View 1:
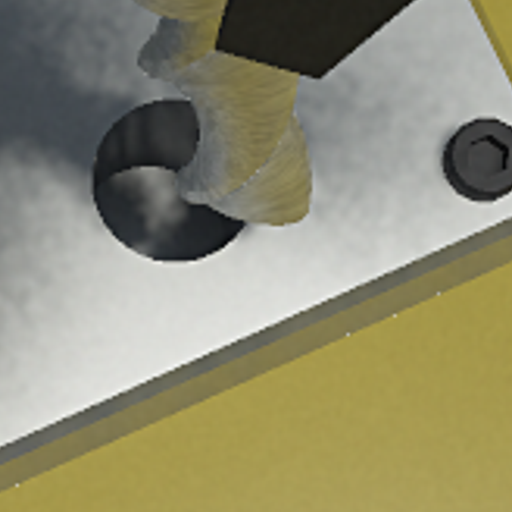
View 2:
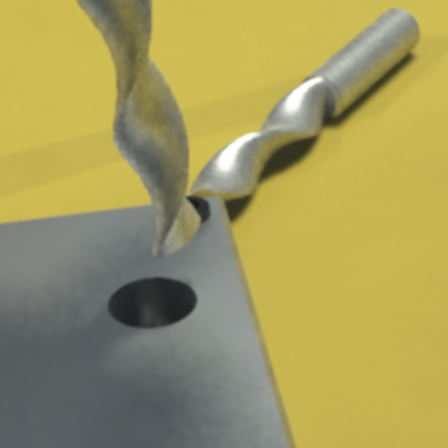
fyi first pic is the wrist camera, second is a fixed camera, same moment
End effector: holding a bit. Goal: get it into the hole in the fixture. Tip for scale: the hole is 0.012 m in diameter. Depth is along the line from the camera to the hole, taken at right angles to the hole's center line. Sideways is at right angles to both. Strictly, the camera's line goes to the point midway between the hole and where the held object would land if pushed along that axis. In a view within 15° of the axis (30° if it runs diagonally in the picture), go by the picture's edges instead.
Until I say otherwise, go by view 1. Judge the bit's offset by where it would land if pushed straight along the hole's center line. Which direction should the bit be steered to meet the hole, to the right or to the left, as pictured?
It should be steered to the left.

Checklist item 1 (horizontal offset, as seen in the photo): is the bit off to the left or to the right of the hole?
Right

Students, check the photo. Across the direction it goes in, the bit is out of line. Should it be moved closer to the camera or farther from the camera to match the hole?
Farther

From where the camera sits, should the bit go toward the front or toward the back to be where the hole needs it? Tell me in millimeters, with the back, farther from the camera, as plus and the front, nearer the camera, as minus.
+0.9 mm

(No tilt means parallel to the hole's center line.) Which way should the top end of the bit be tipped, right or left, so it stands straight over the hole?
It should be tipped right.

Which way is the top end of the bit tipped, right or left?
It's tipped left.
